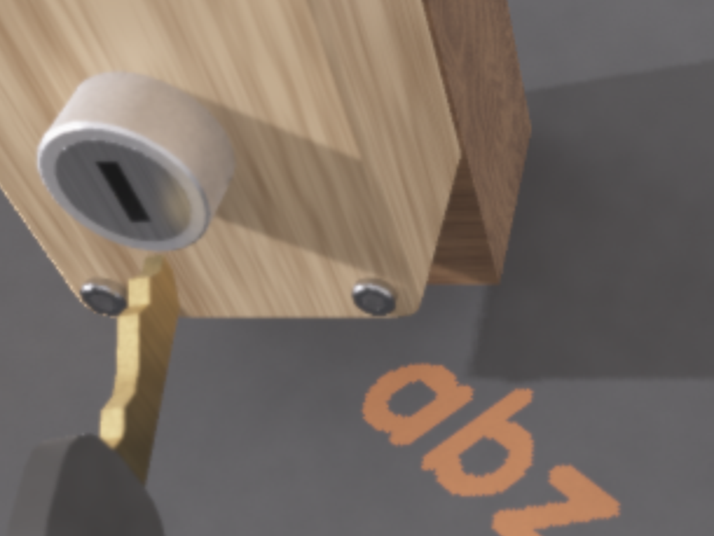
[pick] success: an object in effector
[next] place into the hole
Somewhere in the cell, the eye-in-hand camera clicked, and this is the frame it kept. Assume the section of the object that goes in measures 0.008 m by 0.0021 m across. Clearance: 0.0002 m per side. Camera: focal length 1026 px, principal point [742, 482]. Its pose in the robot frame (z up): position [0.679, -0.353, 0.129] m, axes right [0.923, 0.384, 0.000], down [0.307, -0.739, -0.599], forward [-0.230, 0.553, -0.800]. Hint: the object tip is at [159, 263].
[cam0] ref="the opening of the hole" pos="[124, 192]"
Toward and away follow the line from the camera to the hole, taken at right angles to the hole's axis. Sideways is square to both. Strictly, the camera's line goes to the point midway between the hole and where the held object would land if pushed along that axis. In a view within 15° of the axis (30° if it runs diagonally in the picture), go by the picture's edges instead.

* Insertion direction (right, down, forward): [0.00, -0.80, 0.60]
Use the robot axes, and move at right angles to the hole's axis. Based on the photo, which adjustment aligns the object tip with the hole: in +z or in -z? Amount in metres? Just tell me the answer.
+z, 0.0073 m
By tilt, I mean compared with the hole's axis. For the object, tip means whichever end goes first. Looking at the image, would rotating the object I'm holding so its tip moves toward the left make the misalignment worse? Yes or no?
Yes
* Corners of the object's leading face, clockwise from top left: [145, 256], [163, 254], [173, 270], [154, 272]
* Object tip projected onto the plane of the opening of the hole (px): [169, 243]
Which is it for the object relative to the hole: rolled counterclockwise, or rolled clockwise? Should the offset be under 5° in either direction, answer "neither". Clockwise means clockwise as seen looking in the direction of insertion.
neither
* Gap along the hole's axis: 0.0037 m
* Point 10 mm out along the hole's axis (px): [91, 251]
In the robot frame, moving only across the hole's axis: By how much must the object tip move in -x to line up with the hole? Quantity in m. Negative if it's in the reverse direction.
0.0017
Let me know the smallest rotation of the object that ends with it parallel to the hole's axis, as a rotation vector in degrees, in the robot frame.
[0, 0, -11]
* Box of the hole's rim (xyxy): [94, 161, 153, 222]
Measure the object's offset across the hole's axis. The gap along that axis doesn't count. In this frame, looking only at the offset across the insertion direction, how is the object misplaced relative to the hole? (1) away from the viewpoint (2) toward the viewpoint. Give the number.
1
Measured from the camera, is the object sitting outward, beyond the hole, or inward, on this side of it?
Outward
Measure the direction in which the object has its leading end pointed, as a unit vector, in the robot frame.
[-0.55, 0.83, 0.00]
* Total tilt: 11°
